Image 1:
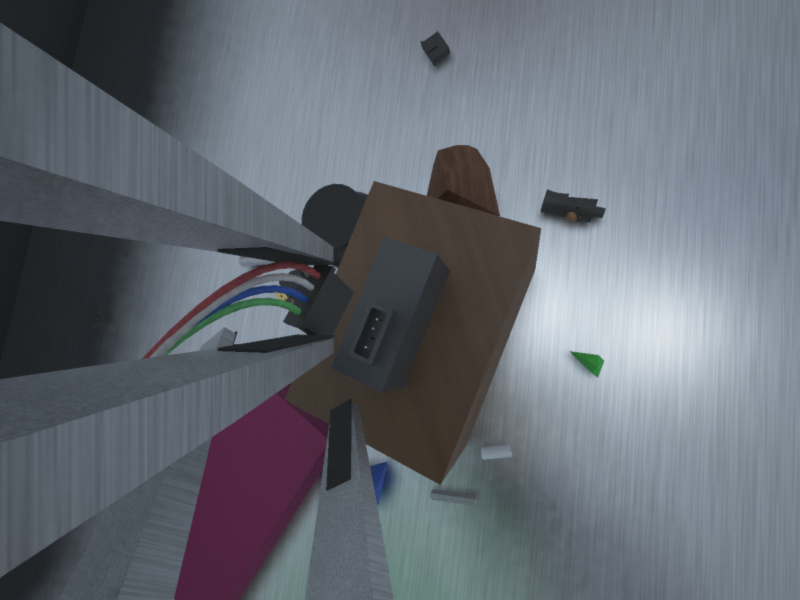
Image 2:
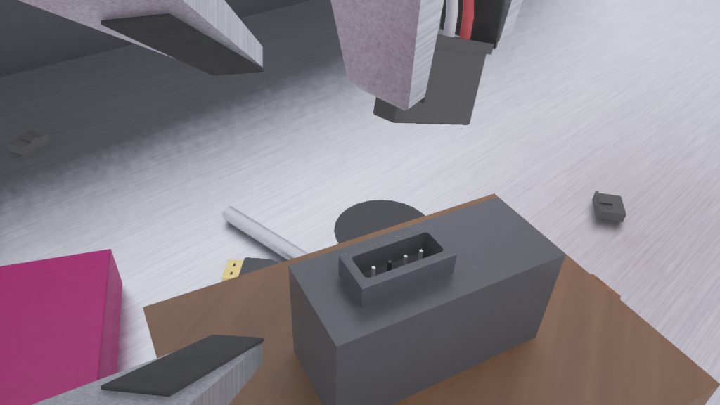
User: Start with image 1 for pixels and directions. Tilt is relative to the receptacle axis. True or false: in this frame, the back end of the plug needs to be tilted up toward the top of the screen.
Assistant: False
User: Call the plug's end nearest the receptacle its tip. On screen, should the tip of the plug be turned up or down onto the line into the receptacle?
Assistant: up
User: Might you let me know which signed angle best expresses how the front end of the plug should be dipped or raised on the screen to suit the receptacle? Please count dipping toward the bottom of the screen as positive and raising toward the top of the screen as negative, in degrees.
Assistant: -17°
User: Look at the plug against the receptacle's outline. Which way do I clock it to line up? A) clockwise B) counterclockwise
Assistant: A
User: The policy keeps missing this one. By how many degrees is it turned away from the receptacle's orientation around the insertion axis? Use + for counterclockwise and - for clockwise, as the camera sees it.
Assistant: 5°
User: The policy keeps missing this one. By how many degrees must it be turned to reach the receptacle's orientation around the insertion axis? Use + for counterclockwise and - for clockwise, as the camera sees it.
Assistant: -5°
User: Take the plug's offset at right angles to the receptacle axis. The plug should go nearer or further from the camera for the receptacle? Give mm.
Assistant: Nearer, 0.8 mm.
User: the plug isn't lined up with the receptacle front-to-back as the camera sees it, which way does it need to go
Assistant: forward, toward the camera
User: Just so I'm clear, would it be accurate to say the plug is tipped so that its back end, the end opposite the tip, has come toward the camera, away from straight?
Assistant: No
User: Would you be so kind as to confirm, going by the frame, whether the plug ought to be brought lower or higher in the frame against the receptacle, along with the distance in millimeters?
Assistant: Lower, 3.6 mm
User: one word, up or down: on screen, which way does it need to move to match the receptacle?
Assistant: down
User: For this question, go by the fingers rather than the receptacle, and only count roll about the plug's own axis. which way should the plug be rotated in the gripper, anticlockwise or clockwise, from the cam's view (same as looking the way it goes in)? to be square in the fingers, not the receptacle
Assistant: anticlockwise
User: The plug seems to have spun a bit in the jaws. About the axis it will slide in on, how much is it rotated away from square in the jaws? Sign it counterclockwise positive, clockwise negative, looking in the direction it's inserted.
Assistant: -14°
